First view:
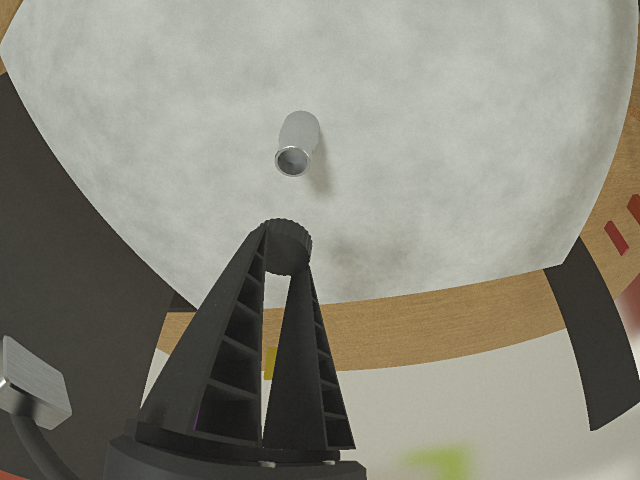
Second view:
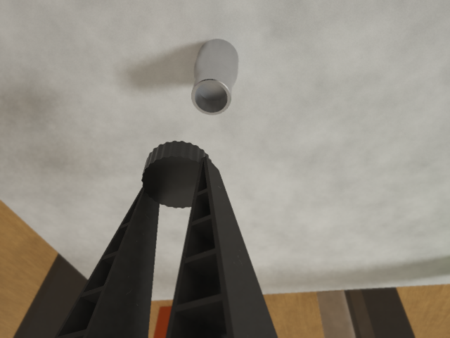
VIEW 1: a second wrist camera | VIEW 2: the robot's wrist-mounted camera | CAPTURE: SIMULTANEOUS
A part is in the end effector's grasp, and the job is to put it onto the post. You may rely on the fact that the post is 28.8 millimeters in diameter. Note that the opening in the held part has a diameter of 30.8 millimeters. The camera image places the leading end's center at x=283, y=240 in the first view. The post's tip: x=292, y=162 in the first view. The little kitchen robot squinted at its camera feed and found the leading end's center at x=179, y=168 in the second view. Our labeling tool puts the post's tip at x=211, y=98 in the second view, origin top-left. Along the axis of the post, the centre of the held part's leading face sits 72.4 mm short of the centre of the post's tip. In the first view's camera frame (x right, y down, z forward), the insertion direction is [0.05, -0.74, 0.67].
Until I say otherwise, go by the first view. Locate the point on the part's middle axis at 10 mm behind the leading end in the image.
x=280, y=252
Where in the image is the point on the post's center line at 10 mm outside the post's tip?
x=290, y=169
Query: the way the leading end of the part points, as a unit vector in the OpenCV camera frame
[0.09, -0.68, 0.72]
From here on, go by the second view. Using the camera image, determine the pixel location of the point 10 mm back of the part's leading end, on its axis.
x=178, y=180
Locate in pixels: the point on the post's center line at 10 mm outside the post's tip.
x=209, y=105
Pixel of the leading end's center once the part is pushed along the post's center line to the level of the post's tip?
x=196, y=100
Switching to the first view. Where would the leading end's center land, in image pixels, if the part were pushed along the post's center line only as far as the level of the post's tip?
x=296, y=173
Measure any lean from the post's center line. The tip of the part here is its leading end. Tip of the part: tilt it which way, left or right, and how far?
4° to the left
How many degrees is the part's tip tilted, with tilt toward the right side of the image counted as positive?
4°
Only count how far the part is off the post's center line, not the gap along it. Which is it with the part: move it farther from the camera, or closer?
Move it closer to the camera, 9 mm.
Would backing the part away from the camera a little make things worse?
Yes
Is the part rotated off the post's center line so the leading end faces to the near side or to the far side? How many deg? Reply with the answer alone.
4 degrees to the far side
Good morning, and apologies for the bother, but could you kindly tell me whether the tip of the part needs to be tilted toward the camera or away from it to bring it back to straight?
Toward
